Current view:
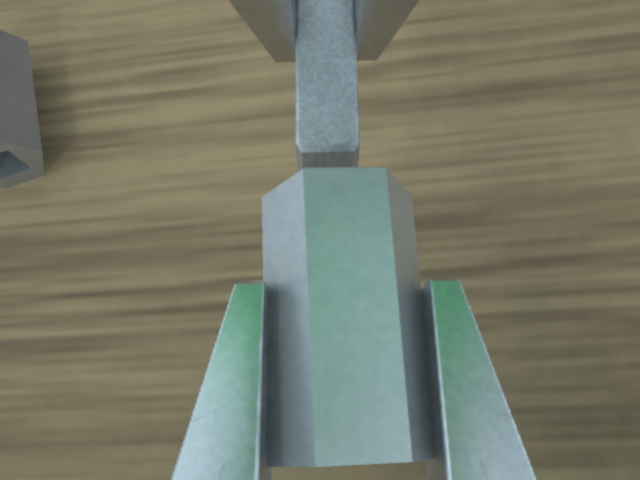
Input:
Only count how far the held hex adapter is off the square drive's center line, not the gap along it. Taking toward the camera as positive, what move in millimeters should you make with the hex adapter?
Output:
-2.2 mm
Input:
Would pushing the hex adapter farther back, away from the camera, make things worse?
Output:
No
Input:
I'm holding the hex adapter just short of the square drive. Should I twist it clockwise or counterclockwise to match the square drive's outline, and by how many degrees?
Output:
Clockwise, 25 degrees.
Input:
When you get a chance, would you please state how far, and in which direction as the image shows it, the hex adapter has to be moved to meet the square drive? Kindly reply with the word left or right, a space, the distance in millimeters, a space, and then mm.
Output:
left 1.3 mm
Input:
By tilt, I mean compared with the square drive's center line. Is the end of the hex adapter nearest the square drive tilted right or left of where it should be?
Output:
left
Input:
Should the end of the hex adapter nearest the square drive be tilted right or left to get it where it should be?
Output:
right
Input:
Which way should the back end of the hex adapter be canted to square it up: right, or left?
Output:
It should be canted left.
